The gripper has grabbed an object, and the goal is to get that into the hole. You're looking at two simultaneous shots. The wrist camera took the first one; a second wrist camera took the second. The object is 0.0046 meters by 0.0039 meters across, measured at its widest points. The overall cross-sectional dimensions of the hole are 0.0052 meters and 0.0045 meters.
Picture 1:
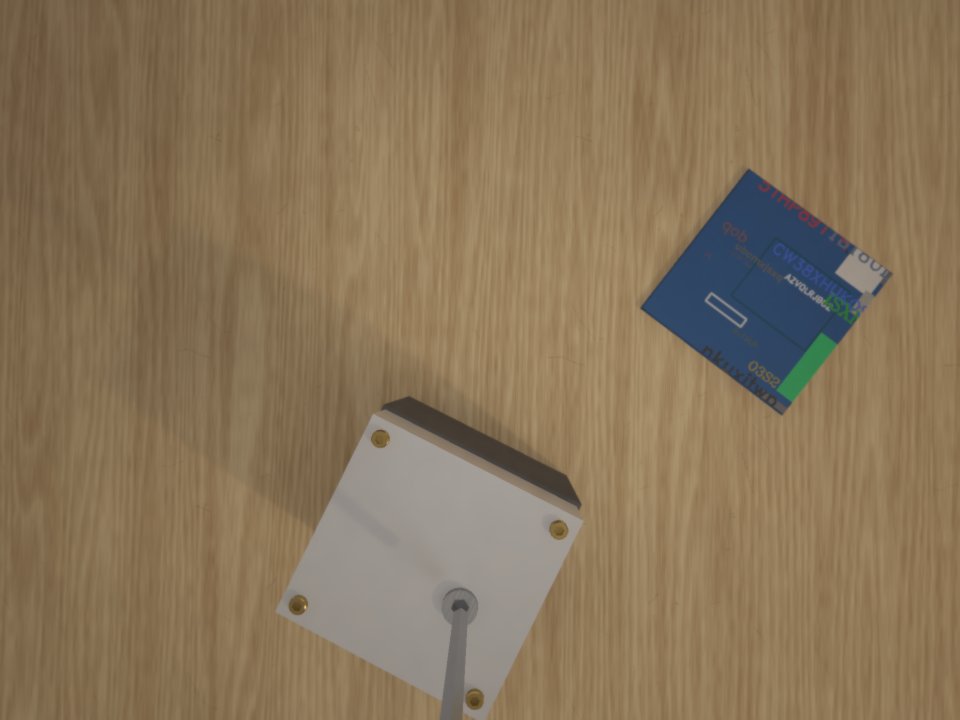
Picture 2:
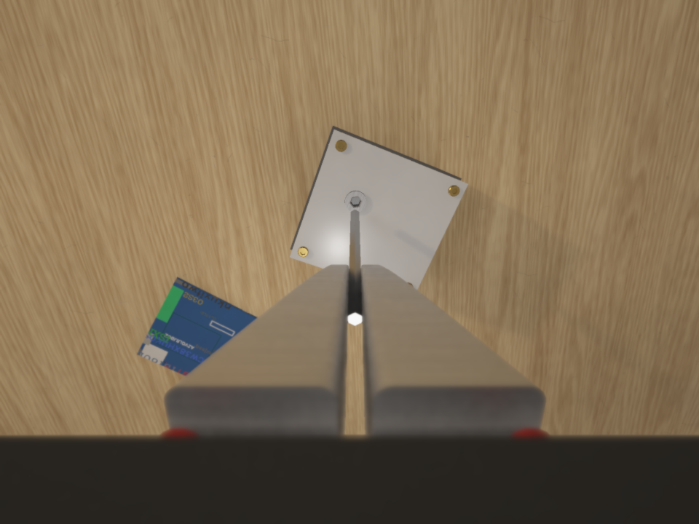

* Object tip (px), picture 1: (460, 616)
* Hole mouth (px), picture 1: (459, 608)
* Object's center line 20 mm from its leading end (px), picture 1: (457, 649)
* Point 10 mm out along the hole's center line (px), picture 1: (456, 626)
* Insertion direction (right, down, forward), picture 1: [0.04, 0.02, 1.00]
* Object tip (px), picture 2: (354, 213)
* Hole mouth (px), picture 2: (355, 202)
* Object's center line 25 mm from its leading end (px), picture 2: (354, 235)
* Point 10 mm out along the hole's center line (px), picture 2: (357, 206)
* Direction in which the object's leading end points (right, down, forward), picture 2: [0.00, -0.45, 0.89]
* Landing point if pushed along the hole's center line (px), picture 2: (353, 208)
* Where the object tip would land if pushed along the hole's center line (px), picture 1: (464, 597)
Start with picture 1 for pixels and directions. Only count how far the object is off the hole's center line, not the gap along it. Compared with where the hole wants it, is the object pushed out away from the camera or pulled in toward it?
Pulled in
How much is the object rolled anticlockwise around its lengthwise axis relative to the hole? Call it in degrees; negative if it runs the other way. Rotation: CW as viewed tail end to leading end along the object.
+21
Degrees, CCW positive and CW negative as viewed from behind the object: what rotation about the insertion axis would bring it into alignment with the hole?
-21°
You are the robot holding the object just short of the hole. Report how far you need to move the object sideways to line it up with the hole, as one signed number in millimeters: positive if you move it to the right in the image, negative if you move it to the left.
-0.6 mm
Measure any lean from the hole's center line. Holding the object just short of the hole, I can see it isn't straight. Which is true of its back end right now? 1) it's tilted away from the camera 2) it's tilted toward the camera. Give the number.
2
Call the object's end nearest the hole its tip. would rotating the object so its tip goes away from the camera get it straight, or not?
no
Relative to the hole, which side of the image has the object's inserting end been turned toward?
Left
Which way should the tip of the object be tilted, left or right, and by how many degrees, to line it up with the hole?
Right, 2 degrees
